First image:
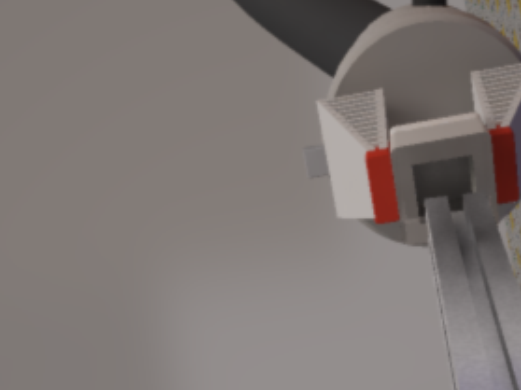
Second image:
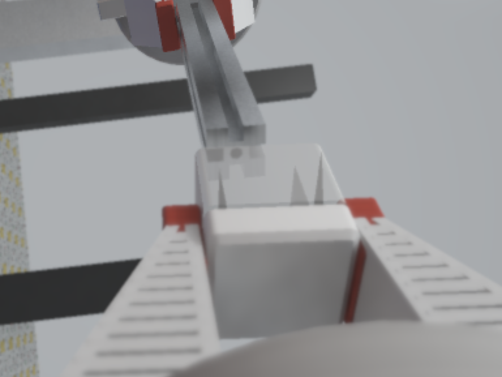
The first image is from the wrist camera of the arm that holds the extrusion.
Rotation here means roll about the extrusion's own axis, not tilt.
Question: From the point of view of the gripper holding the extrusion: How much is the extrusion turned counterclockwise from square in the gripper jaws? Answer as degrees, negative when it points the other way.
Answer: 5
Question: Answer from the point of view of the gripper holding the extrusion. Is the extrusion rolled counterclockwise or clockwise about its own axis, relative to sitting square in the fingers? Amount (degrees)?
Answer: Counterclockwise, 5 degrees
